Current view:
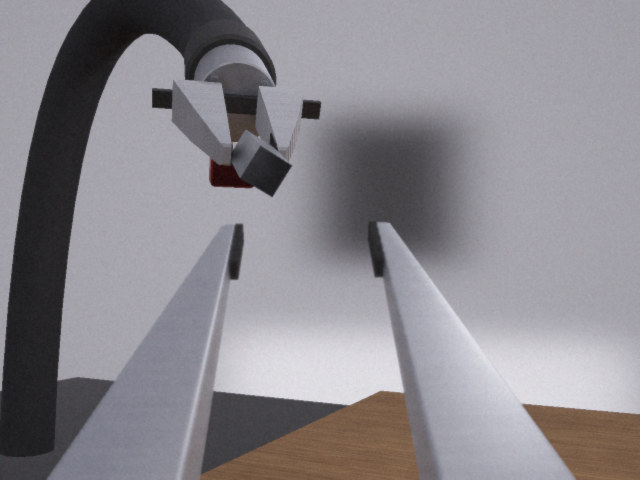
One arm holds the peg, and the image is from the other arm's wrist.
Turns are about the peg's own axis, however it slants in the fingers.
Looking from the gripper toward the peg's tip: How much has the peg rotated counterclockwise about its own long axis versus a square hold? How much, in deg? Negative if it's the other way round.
28

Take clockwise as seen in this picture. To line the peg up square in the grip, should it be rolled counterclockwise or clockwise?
Counterclockwise

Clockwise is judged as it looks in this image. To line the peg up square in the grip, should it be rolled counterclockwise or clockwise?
Counterclockwise

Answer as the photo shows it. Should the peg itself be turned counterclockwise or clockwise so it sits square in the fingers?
Counterclockwise
